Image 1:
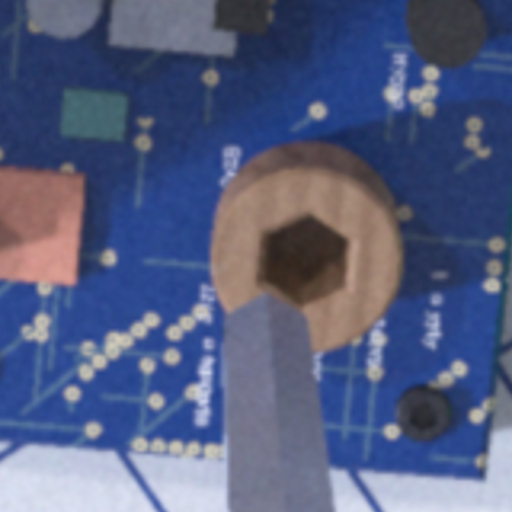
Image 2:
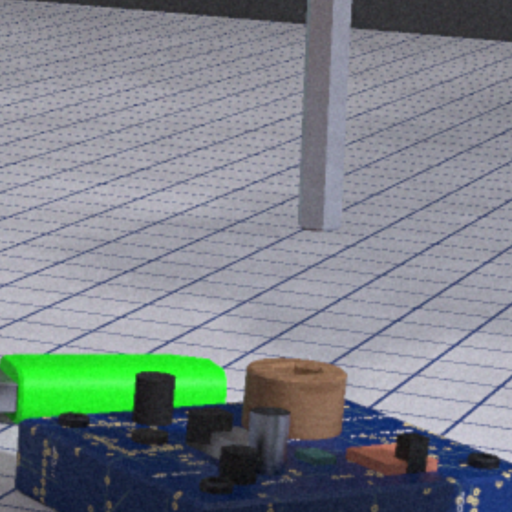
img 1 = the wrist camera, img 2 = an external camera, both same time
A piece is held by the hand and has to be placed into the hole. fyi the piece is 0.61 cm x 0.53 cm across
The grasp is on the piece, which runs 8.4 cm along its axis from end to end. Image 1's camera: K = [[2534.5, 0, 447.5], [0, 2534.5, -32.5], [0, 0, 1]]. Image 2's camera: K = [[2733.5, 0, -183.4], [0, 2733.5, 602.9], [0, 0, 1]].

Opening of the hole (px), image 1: [307, 262]
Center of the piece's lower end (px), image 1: [265, 337]
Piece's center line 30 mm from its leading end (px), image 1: [277, 495]
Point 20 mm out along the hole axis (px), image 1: [308, 351]
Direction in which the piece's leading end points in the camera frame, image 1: [-0.09, -0.13, 0.99]
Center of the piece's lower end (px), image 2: [319, 228]
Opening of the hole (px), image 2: [296, 368]
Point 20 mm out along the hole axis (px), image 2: [310, 224]
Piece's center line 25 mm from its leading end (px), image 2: [327, 39]
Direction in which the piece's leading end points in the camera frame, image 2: [0.01, 0.95, 0.30]
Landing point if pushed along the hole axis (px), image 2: [304, 373]
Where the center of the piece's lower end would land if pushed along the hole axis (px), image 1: [268, 250]

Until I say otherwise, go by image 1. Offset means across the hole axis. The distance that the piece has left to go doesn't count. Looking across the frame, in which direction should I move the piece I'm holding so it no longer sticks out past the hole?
To the right.

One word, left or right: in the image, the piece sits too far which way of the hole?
left

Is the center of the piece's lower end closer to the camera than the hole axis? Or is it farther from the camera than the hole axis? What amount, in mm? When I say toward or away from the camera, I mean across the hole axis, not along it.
Closer, 0.9 mm

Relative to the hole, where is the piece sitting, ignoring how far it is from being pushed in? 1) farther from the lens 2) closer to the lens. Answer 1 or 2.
2

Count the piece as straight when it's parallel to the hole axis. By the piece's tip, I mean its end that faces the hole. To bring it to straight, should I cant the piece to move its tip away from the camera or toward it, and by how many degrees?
Tip toward the camera, 2°

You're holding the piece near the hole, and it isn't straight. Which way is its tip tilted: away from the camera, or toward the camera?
away

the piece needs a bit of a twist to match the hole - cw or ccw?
cw

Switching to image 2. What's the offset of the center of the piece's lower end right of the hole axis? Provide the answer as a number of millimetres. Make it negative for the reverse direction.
1.2

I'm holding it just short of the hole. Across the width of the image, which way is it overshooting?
To the right.
